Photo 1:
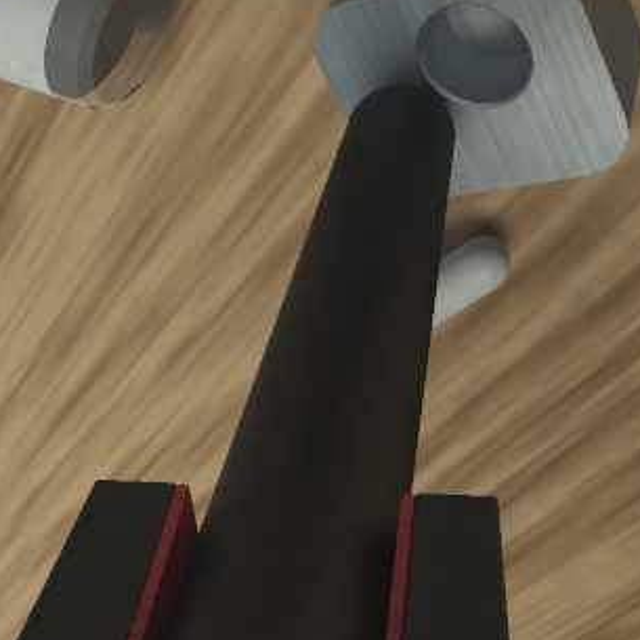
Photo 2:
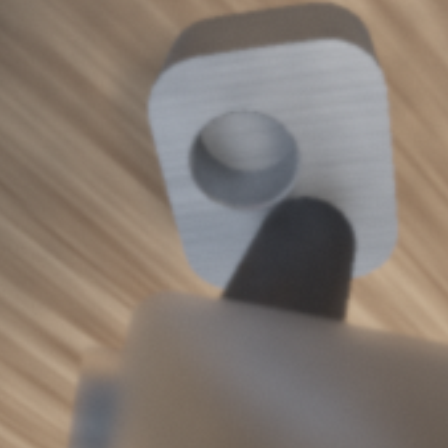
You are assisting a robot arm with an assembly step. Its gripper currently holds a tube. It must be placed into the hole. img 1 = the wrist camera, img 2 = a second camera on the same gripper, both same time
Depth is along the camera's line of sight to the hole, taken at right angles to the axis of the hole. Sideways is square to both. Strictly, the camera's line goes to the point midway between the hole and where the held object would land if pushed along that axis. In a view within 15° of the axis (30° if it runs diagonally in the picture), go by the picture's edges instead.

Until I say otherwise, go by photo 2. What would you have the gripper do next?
Swing the tube's rear end 8° right and 15° away from the camera, pivoting on its leading end. Move the tube 13 mm left and 15 mm toward the camera. Then guide it straight in.
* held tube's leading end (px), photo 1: (401, 135)
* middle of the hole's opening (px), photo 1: (473, 56)
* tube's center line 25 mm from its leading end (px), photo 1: (382, 211)
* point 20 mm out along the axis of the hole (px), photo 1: (440, 125)
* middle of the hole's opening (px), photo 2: (244, 162)
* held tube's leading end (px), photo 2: (306, 244)
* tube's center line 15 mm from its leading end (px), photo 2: (297, 270)
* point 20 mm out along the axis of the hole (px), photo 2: (238, 216)
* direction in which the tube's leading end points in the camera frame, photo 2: [0.13, -0.44, 0.89]
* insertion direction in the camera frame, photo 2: [0.01, -0.66, 0.75]
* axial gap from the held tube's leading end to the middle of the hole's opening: 5 mm
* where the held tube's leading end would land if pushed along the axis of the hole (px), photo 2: (306, 231)
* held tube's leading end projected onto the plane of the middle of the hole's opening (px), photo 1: (410, 118)
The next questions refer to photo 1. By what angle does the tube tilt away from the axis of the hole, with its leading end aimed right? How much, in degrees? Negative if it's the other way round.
-7
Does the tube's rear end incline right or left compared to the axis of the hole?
right
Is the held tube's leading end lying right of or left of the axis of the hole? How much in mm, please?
5 mm left
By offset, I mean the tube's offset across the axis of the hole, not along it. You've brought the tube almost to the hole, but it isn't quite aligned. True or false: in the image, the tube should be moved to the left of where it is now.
False
